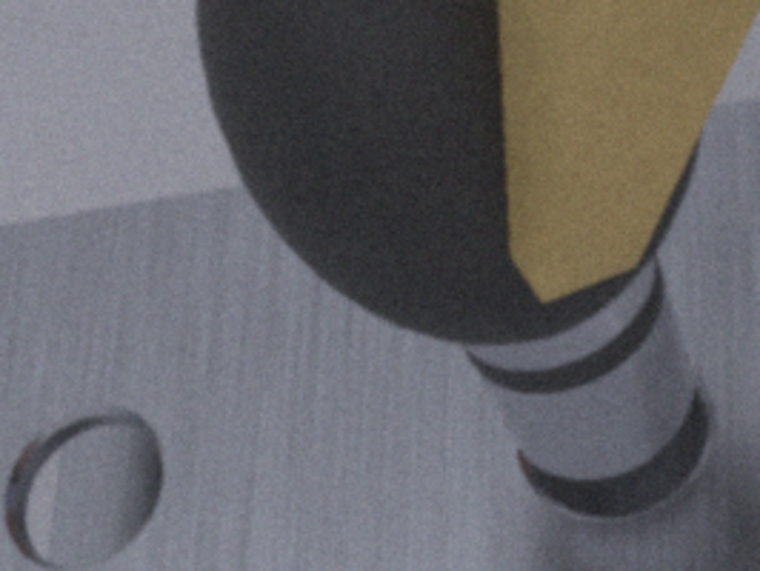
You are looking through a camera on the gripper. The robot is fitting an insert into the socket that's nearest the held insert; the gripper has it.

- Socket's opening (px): (613, 429)
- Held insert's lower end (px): (601, 402)
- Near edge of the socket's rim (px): (643, 507)
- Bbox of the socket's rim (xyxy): [524, 346, 706, 514]
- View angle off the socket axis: 30°
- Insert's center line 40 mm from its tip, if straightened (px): (491, 116)
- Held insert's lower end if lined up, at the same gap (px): (603, 401)
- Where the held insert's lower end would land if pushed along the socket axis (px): (612, 430)

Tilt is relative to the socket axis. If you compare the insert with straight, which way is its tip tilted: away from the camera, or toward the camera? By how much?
Toward the camera, 7 degrees

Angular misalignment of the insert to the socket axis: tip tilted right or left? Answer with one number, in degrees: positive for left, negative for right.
-1

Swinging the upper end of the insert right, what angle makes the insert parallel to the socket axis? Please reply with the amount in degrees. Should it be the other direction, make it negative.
1
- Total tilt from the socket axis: 7°
